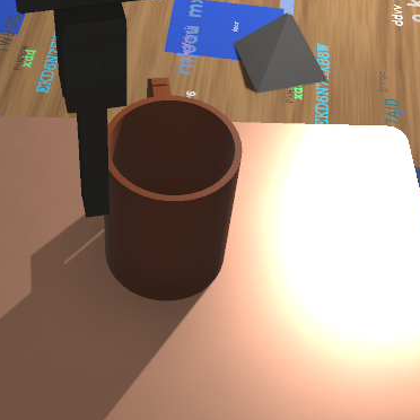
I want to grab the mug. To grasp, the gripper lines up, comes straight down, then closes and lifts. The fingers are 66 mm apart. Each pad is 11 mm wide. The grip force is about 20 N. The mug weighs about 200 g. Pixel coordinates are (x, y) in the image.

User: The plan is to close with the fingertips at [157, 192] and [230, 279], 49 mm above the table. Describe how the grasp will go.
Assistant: It's held firmly, and lifts cleanly.
